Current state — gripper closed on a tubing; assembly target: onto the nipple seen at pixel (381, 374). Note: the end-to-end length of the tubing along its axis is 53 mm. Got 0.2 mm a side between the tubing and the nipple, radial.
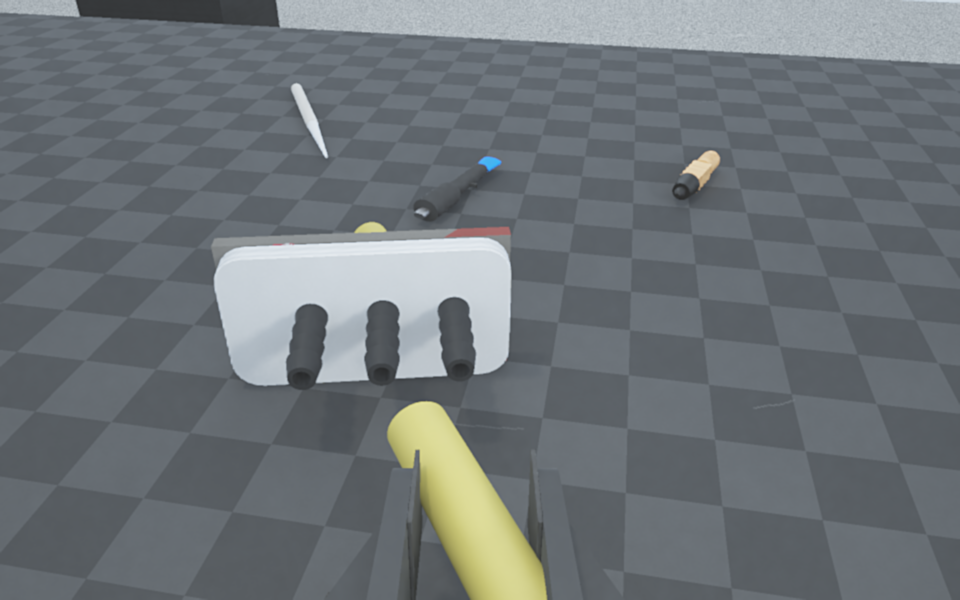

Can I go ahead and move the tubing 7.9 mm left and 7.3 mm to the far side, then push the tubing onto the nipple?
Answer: No. Swing the tubing's back end 20 degrees left, pivoting on its leading end. Then make that move, and guide it straight on.
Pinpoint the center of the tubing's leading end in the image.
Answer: (416, 426)
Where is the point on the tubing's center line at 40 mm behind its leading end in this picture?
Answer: (499, 571)
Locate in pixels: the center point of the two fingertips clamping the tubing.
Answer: (475, 487)
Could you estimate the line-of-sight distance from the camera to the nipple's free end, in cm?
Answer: 18.9 cm
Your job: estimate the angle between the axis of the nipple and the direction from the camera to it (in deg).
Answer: 39 degrees
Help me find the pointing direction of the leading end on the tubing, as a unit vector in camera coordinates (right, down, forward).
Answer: [-0.42, -0.50, 0.76]
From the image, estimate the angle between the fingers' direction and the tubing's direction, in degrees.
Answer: 26 degrees
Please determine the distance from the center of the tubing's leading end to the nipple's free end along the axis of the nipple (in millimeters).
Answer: 26.5 mm
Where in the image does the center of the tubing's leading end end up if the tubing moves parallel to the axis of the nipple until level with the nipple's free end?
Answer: (414, 350)
